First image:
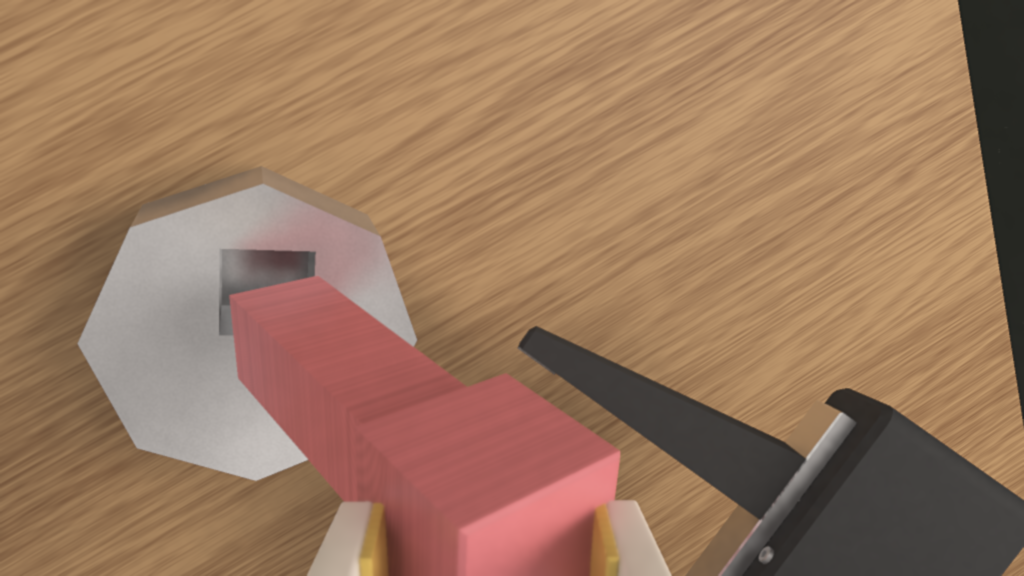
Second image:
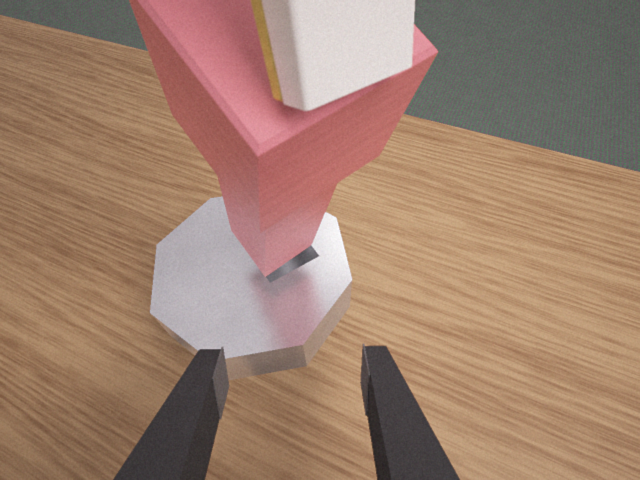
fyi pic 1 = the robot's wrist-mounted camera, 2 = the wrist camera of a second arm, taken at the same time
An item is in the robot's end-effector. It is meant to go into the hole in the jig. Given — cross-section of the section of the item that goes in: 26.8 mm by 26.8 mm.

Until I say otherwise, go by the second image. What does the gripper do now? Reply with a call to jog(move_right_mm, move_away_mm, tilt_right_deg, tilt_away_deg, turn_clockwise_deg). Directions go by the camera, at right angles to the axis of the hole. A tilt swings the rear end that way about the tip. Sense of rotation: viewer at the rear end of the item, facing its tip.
jog(3.4, 3.8, -5, 20, 6)
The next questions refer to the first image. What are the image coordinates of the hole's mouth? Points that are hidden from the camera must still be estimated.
[267, 293]
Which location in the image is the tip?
[276, 324]
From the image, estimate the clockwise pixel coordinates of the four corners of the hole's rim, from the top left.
[219, 248], [315, 251], [312, 334], [218, 335]
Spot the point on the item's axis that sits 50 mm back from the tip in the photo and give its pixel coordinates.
[357, 400]
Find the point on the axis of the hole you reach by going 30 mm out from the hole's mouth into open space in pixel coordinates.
[270, 329]
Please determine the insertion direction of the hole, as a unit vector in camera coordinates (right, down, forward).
[-0.31, -0.33, 0.89]
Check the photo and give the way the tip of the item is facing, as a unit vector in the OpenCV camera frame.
[-0.62, -0.34, 0.71]
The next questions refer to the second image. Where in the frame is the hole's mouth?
[281, 249]
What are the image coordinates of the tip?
[272, 238]
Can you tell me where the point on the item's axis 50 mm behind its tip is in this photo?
[275, 193]
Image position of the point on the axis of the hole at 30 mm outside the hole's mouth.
[274, 210]
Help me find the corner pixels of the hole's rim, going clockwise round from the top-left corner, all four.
[244, 243], [291, 219], [319, 256], [269, 283]
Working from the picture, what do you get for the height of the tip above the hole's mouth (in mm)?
15.5 mm
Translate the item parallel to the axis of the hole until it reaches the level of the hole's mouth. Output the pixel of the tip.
[276, 256]
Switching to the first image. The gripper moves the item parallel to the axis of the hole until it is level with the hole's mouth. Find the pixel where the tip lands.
[275, 306]
